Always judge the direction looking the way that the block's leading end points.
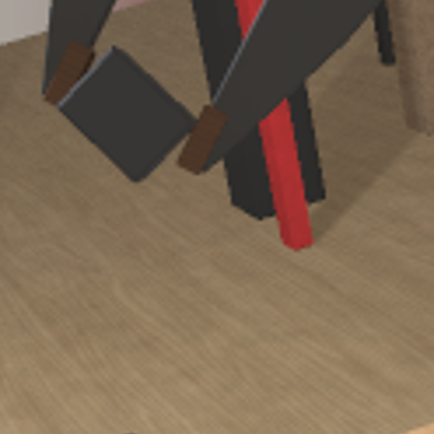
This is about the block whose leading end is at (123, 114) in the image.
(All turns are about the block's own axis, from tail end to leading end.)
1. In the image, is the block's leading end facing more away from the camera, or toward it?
Toward

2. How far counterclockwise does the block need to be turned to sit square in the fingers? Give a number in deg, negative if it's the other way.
-17
